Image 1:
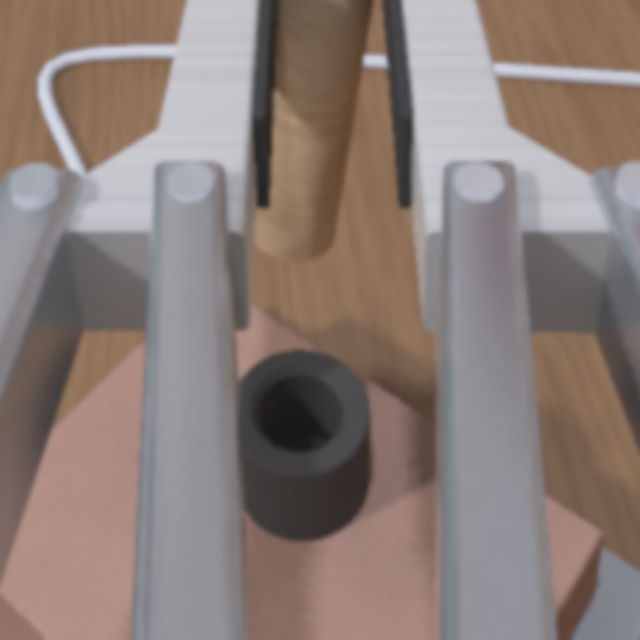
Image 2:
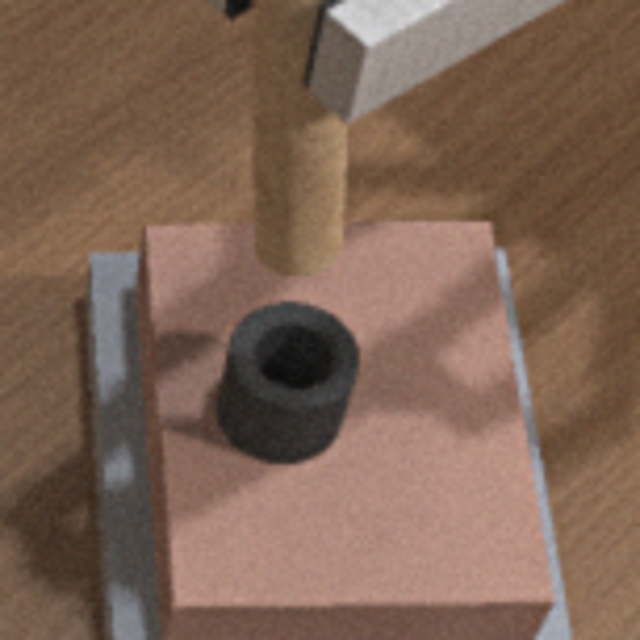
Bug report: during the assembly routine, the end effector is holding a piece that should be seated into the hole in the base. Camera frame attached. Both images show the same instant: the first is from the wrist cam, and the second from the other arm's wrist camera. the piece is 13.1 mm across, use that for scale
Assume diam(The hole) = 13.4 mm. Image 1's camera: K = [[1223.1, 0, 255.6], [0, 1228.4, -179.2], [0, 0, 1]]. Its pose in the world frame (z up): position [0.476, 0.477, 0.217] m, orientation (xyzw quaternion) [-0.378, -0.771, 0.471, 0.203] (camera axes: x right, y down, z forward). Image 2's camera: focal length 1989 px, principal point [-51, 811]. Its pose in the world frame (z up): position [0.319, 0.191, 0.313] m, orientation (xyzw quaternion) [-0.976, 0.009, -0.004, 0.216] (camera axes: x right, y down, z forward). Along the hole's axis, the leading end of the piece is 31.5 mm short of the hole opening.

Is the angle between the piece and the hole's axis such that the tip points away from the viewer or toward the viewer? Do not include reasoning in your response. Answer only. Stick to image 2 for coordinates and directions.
toward
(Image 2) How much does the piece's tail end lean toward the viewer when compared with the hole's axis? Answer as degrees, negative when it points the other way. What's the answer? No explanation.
-2
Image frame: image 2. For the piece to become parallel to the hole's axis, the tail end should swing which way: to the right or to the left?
right
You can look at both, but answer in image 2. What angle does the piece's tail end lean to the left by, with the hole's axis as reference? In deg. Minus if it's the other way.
9
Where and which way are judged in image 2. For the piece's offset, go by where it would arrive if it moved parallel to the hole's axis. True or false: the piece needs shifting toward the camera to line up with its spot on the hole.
False
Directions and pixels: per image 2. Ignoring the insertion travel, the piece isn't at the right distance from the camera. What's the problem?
It's too close to the camera.
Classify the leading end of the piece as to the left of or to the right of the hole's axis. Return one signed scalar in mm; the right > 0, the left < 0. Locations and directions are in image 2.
-3.5
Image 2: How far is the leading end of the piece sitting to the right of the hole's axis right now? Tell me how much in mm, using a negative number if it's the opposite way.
-3.5
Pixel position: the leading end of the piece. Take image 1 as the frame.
[291, 228]
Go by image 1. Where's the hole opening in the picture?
[299, 408]
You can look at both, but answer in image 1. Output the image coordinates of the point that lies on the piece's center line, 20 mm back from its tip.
[307, 118]
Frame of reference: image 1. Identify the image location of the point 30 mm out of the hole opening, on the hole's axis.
[294, 271]
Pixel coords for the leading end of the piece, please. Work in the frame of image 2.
[298, 243]
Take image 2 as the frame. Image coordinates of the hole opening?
[294, 352]
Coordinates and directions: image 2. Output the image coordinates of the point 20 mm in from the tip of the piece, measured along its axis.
[300, 141]
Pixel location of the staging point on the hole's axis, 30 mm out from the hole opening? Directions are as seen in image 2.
[326, 227]
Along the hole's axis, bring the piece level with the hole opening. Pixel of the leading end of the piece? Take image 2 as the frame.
[267, 374]
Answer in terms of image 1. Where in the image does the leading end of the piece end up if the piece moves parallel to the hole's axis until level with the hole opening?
[297, 371]
